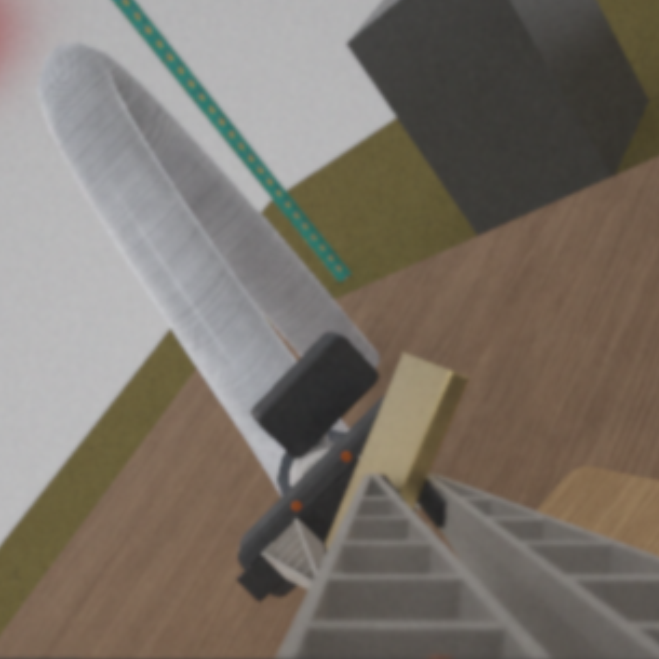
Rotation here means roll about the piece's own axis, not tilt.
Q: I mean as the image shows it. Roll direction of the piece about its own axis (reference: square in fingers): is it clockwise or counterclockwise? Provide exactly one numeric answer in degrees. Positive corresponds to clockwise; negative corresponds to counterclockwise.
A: 20.0
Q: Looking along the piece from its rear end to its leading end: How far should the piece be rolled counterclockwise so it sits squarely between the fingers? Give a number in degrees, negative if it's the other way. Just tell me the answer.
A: 20.0
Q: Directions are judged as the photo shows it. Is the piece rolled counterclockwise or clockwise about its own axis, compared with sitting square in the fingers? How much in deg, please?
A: Clockwise, 20.0°
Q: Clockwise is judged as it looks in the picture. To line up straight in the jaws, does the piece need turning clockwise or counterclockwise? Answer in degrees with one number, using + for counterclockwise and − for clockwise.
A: 20.0
